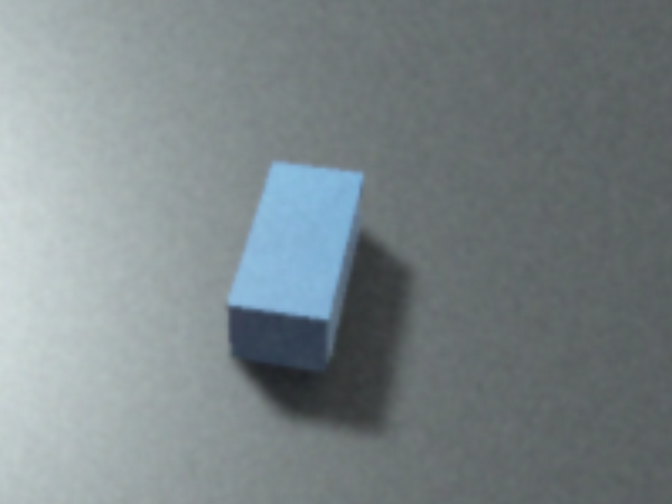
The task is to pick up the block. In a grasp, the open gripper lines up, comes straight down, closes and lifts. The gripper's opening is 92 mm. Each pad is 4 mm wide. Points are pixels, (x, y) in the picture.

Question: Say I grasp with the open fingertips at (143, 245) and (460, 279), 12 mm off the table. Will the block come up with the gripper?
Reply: Yes
